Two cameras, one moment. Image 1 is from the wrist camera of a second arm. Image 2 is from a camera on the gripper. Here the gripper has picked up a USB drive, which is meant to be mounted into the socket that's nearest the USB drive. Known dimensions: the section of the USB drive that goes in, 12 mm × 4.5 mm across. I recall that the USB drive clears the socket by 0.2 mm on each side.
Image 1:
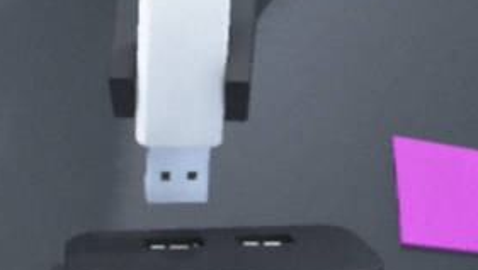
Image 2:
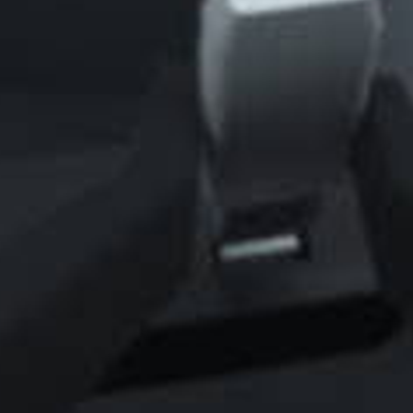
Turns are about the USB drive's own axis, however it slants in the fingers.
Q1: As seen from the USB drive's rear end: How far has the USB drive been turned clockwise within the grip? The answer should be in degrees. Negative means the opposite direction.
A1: -13
